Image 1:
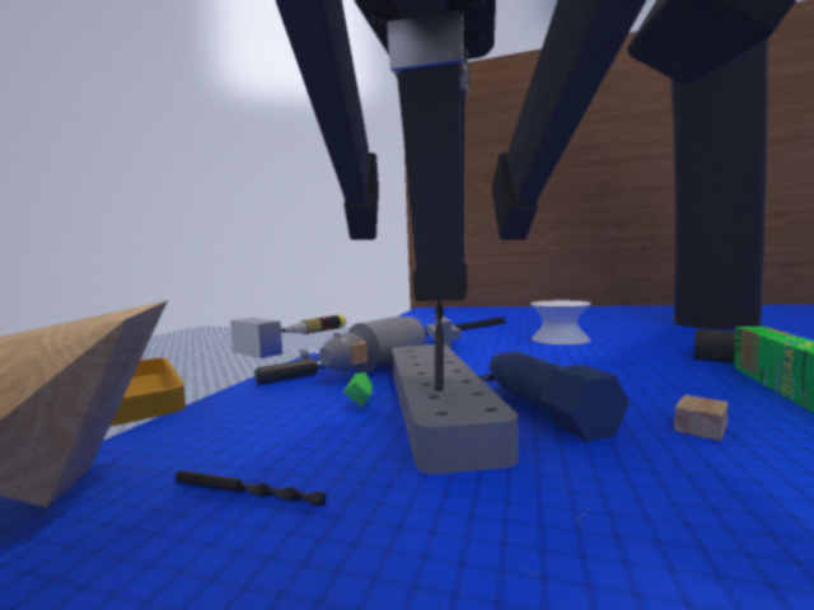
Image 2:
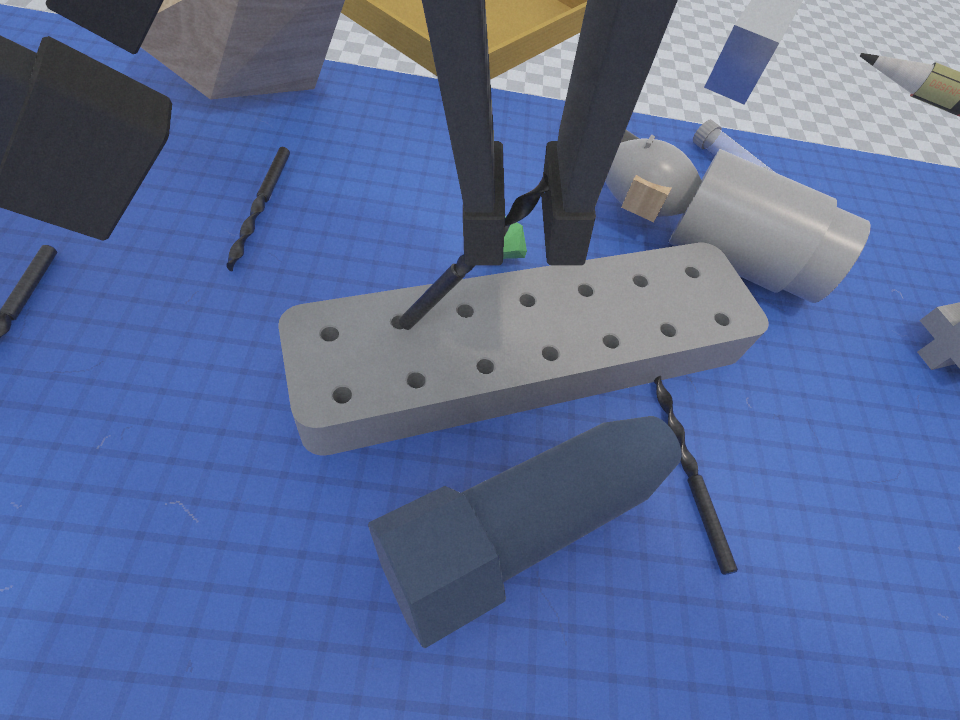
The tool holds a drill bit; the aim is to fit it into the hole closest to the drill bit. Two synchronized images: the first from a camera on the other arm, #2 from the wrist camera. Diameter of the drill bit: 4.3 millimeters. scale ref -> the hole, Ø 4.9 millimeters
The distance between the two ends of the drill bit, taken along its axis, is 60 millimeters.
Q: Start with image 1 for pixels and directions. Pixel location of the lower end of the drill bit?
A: [439, 390]
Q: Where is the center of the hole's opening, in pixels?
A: [433, 396]
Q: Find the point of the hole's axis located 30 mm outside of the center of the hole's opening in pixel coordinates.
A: [431, 329]
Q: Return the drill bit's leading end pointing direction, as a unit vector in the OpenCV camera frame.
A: [-0.04, 0.92, -0.39]
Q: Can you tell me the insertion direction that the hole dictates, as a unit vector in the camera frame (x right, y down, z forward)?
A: [0.04, 0.99, 0.10]
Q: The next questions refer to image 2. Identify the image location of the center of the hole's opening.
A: [399, 321]
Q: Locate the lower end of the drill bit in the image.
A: [404, 323]
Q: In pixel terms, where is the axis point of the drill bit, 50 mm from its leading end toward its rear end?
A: [518, 210]
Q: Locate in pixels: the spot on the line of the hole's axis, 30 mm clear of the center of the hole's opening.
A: [400, 247]
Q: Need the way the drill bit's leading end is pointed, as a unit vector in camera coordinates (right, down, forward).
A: [-0.59, 0.46, 0.66]
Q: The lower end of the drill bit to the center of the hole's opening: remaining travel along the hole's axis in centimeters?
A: 0.2 cm
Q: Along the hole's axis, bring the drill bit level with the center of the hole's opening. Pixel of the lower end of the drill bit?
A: [404, 329]
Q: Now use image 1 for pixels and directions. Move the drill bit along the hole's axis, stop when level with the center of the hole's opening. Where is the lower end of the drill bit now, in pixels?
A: [439, 395]
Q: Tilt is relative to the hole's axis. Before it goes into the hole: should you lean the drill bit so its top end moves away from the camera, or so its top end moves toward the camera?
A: toward
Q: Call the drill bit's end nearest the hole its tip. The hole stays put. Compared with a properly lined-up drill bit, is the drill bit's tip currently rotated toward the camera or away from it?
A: The tip is rotated 29° toward the camera.
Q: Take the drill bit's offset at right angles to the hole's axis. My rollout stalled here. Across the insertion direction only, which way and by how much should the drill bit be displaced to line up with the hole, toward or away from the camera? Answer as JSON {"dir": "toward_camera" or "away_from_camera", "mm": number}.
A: {"dir": "toward_camera", "mm": 1}
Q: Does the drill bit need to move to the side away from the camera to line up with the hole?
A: No
